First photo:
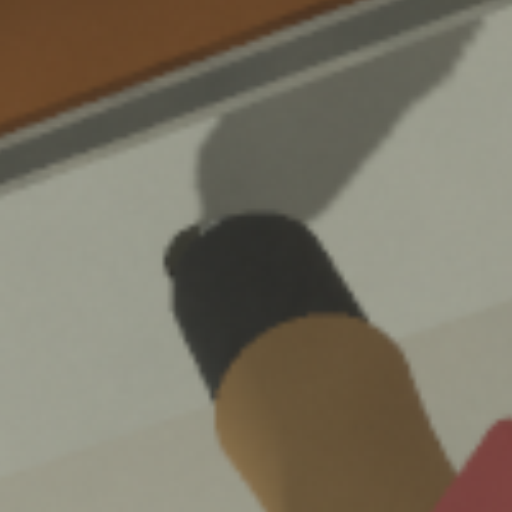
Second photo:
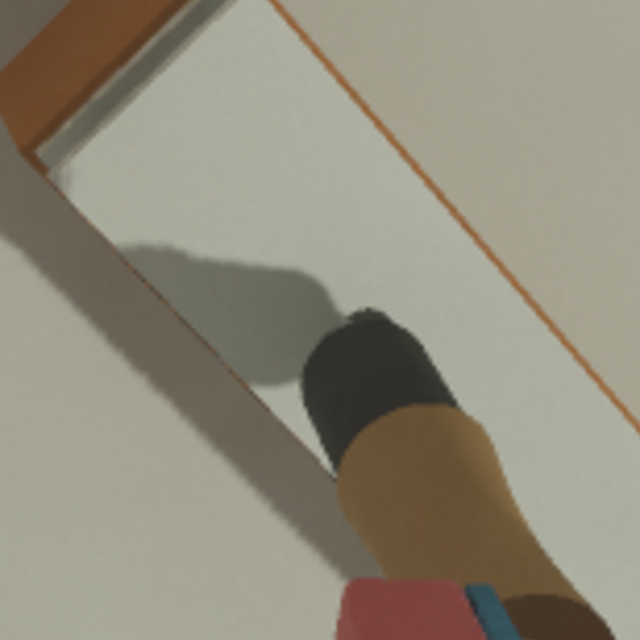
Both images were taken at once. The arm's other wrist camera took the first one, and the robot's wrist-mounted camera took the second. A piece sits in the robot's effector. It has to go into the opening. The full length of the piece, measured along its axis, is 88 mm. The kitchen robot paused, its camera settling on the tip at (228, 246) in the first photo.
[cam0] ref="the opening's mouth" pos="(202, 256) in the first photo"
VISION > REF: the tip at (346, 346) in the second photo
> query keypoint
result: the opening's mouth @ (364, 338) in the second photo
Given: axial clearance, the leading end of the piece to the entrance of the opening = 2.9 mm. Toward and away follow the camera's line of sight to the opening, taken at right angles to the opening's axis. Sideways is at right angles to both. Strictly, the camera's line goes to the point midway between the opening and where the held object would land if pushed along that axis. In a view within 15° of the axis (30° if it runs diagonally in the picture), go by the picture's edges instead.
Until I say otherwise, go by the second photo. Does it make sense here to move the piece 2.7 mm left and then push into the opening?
Not yet. That move goes the wrong way. Swing the piece's tail end 3° right and 2° up in the image, pivoting on its tip. Shift the piece 2.7 mm right. Then guide it straight in.
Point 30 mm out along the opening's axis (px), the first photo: (283, 436)
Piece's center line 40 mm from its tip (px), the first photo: (345, 466)
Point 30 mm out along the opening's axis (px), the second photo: (455, 452)
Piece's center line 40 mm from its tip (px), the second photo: (443, 527)
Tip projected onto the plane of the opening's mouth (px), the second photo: (339, 336)
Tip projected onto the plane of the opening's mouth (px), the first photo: (221, 230)
